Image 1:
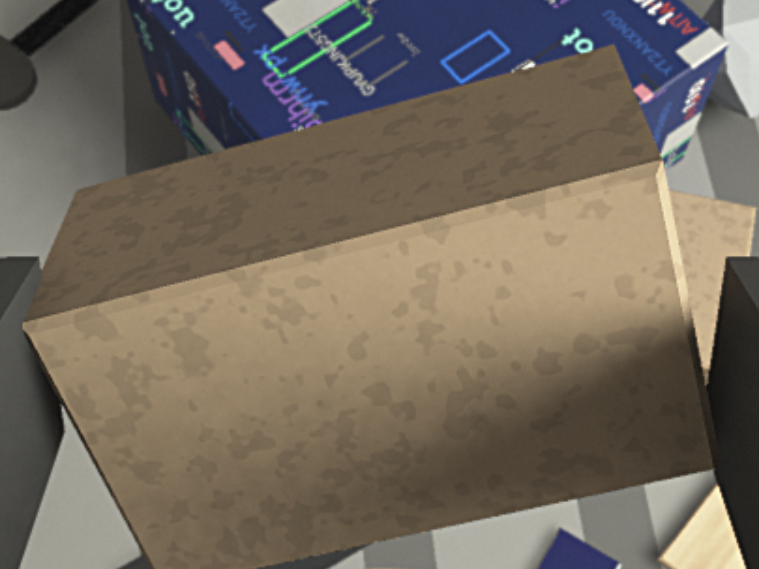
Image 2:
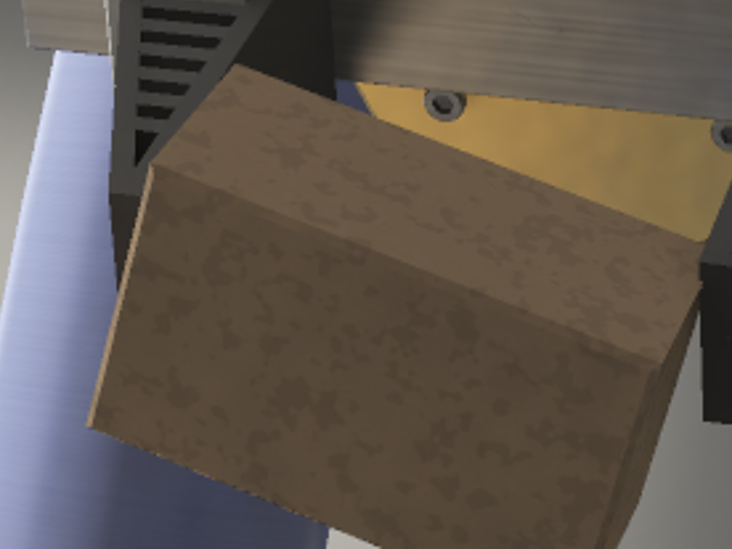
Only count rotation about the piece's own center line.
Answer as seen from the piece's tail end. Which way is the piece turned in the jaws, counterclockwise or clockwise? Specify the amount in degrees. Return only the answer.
16° counterclockwise

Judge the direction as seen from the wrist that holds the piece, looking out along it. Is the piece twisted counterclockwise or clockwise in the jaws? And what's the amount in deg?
16° counterclockwise

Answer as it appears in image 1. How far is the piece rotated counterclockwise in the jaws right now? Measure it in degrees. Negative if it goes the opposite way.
16

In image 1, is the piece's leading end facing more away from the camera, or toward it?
Away
